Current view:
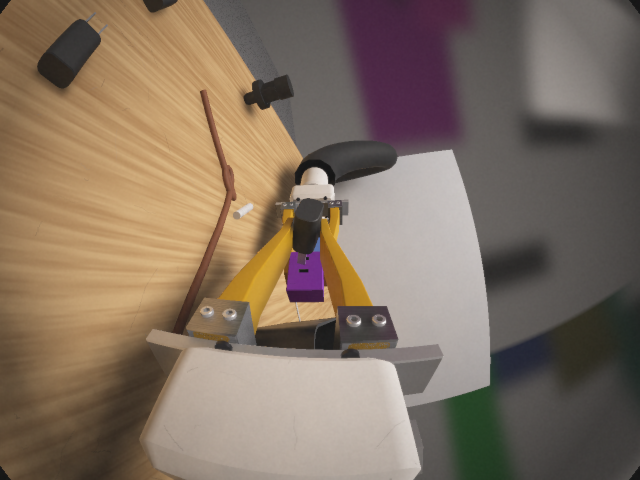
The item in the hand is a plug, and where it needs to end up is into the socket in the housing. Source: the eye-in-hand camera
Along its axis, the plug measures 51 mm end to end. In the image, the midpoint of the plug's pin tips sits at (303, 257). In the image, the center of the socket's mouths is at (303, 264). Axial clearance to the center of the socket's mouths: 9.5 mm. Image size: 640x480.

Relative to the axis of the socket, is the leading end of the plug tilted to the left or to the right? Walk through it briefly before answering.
Leading end at (303, 257)
50 mm back along its center line: (309, 209)
If it were straight, that would be at (296, 210)
The difference has a component of 13.5 px to the right
At about 1.52 px/mm, that's 13.5 / 1.52 = 8.9 mm
Its back end leans asin(8.9 / 50) = 10° that way, so its leading end points to the left
So: Left

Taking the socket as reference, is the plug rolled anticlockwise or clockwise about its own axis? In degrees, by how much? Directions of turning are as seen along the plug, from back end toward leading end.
Clockwise, 14°

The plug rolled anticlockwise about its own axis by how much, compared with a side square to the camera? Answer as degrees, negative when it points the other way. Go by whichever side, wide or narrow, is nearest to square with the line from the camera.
-12

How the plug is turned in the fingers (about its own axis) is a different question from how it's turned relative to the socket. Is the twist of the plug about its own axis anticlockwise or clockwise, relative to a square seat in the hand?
Clockwise
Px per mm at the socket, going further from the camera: 0.9
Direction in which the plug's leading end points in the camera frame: [-0.13, 0.69, 0.71]
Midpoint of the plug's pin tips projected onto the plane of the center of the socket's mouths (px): (304, 265)
